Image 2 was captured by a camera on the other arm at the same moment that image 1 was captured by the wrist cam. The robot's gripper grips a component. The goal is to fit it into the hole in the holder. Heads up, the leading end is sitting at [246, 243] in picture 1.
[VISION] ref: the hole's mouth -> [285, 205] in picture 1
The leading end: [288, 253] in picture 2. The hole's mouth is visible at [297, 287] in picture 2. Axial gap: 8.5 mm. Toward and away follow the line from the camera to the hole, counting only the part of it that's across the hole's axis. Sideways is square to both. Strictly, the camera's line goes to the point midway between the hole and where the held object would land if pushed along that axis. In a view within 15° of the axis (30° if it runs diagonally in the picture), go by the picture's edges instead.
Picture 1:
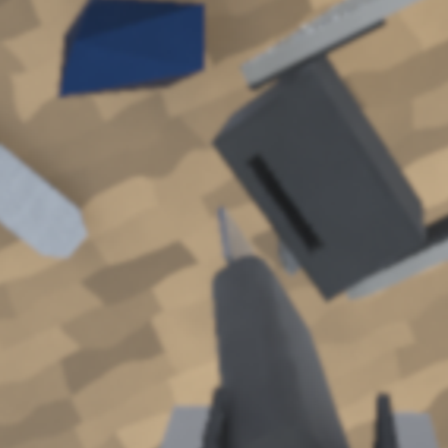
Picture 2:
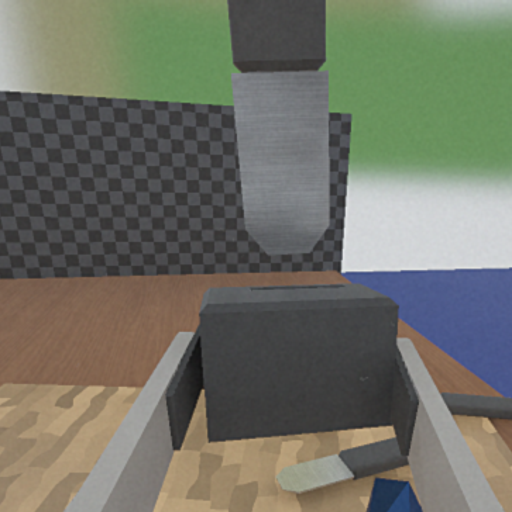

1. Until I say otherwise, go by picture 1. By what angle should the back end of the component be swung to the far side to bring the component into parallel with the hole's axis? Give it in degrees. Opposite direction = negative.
7
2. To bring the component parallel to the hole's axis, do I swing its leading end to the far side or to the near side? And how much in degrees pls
Near side, 7°
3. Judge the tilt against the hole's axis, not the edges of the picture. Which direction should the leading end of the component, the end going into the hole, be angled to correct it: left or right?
right
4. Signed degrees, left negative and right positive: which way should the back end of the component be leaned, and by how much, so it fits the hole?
-9°
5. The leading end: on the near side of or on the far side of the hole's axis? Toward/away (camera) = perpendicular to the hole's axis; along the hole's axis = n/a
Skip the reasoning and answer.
Far side
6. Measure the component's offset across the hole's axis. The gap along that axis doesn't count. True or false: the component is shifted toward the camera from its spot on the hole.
False
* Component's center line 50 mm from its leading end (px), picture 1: [263, 316]
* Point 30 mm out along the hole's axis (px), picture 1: [270, 247]
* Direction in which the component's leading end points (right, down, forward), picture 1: [-0.10, -0.41, 0.91]
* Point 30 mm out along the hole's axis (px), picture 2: [296, 173]
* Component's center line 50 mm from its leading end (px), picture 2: [279, 54]
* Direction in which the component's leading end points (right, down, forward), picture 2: [0.03, 0.89, 0.45]
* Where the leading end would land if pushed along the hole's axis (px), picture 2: [289, 282]
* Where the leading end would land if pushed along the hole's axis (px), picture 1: [251, 231]
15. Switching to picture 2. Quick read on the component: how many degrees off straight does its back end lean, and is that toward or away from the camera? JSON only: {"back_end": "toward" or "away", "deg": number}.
{"back_end": "toward", "deg": 12}
